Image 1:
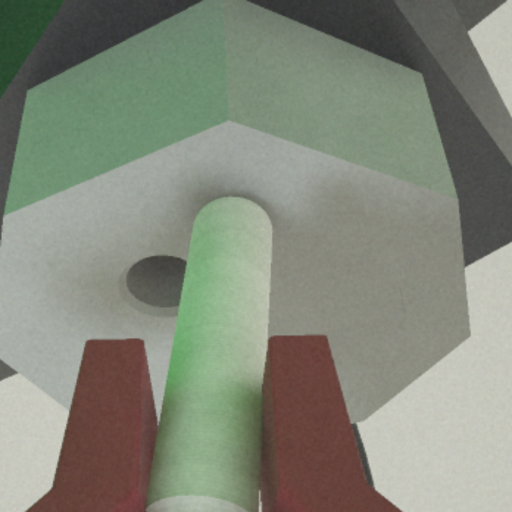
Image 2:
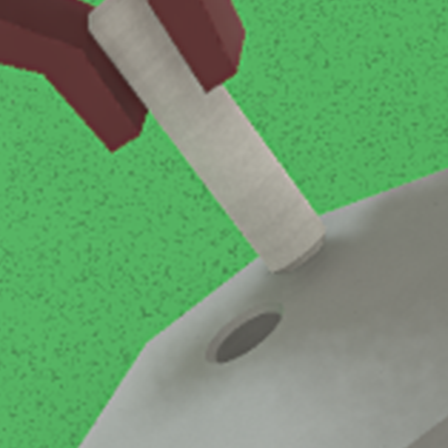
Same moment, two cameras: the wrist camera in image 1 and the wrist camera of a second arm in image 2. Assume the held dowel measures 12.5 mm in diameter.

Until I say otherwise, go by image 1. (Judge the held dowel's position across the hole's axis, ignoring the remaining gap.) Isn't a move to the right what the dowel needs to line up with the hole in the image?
No
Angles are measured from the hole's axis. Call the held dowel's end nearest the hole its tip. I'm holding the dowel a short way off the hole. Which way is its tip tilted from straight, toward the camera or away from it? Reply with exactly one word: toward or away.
away
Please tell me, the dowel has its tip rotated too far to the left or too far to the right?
Too far to the right.
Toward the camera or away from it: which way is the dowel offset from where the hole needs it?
Toward
